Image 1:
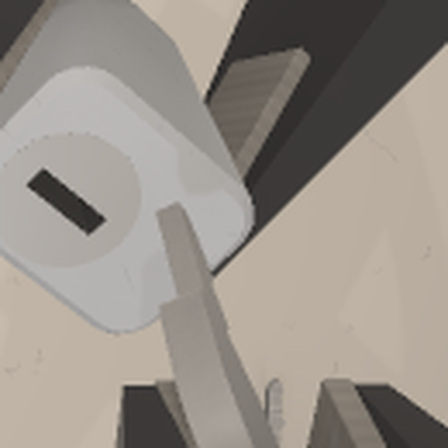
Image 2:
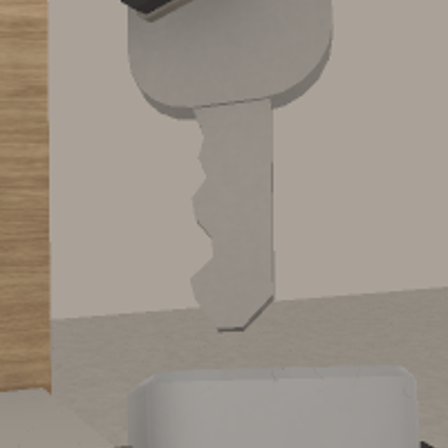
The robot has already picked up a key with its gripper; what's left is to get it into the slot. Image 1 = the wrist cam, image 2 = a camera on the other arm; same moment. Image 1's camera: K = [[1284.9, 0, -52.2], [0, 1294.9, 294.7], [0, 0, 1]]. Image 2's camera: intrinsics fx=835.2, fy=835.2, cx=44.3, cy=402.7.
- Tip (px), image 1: [179, 227]
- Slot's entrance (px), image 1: [66, 202]
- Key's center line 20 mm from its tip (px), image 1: [214, 347]
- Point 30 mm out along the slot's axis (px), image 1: [107, 389]
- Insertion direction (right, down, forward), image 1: [-0.03, -0.53, 0.85]
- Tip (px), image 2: [230, 329]
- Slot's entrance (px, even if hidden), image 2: [291, 378]
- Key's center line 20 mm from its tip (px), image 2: [228, 131]
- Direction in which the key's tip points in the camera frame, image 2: [-0.01, 1.00, -0.09]
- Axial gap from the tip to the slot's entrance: 4.3 mm
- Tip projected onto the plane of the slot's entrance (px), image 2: [232, 373]
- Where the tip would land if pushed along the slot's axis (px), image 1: [171, 205]

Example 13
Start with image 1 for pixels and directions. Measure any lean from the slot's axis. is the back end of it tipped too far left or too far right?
left

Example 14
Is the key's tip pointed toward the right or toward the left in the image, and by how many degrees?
Toward the right, 2.2°

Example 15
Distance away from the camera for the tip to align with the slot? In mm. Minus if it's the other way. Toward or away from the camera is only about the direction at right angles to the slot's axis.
-3.7

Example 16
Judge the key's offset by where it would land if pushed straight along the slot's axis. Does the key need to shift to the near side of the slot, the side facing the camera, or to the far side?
near

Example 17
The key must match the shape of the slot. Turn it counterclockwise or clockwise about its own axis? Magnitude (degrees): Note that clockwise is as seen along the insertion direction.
21.5° counterclockwise

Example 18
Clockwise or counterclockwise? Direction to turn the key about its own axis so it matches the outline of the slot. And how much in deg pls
21.5° counterclockwise

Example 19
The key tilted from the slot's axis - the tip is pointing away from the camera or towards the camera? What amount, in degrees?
1.5° away
